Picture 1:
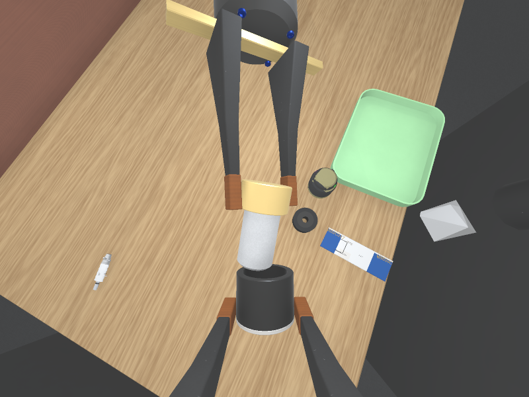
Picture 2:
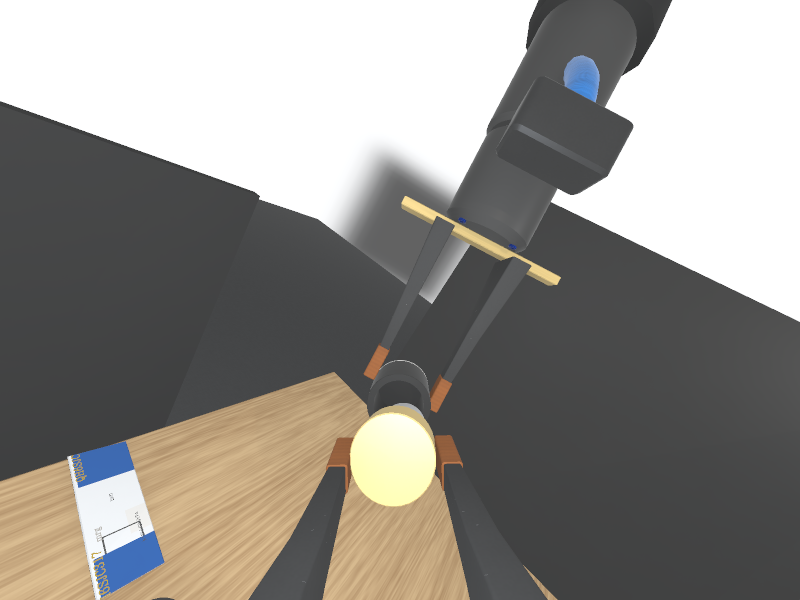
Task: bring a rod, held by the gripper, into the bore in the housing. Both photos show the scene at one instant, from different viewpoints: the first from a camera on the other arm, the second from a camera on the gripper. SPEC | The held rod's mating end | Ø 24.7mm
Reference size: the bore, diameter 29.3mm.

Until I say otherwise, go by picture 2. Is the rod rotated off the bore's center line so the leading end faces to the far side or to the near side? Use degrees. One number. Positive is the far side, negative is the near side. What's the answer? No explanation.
14

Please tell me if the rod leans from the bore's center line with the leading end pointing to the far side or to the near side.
Far side

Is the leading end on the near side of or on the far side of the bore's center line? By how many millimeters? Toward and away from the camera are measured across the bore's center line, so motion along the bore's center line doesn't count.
Far side, 9.8 mm

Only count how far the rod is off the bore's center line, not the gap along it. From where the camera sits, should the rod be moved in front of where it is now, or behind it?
in front

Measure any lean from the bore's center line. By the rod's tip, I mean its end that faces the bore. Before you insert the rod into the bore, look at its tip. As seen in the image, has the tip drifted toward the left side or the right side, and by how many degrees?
The right side, 4 degrees

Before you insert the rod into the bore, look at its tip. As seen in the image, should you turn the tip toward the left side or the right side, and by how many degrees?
The left side, 4 degrees

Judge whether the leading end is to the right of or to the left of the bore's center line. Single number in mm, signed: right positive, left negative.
3.9

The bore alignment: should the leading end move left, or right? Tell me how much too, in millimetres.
Left, 3.9 mm
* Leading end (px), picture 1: [254, 263]
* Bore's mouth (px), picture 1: [264, 270]
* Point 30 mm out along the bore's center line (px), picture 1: [264, 225]
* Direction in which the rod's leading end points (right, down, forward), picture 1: [-0.16, 0.98, 0.12]
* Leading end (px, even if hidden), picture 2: [403, 424]
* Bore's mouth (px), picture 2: [398, 405]
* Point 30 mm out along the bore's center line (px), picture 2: [395, 431]
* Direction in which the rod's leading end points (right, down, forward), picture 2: [0.09, 0.18, 0.98]
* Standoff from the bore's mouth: 3.1 mm
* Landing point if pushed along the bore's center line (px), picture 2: [404, 422]
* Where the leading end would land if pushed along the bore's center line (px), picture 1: [254, 267]

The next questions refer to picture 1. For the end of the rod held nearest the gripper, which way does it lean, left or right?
right

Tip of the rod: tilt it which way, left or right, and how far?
9° to the right

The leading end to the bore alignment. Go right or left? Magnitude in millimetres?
Right, 7.2 mm

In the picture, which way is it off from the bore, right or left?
left
